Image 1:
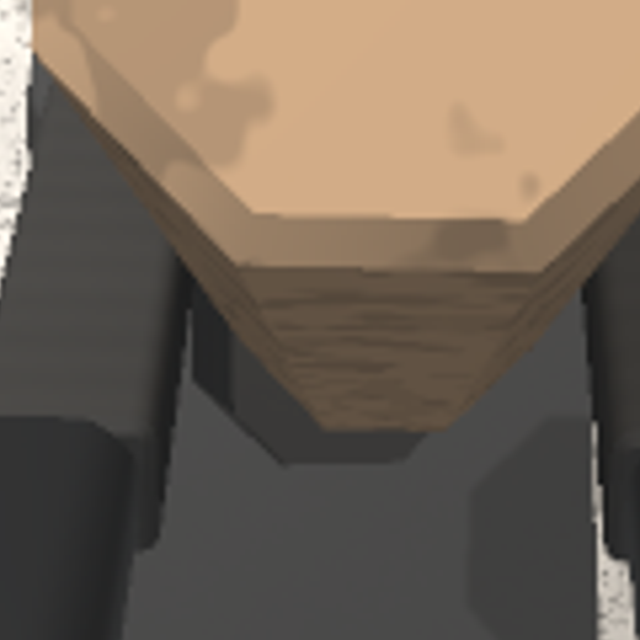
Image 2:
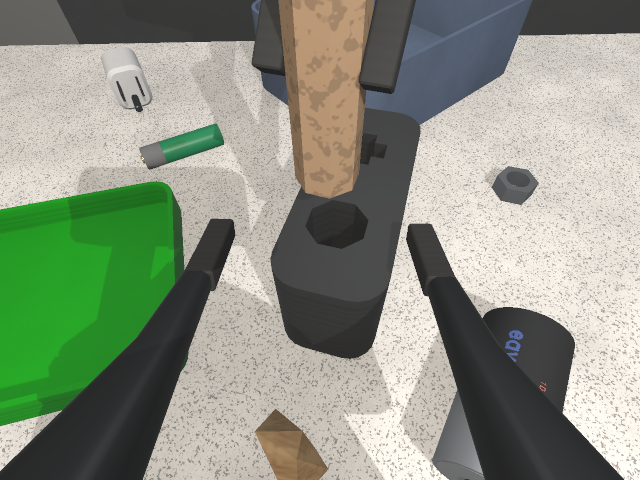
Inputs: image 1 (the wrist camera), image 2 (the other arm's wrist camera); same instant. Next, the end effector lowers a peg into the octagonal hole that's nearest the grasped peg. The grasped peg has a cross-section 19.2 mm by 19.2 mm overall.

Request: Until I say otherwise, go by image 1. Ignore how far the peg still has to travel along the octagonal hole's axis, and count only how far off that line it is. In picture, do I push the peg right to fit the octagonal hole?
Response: No

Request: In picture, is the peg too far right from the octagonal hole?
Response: Yes
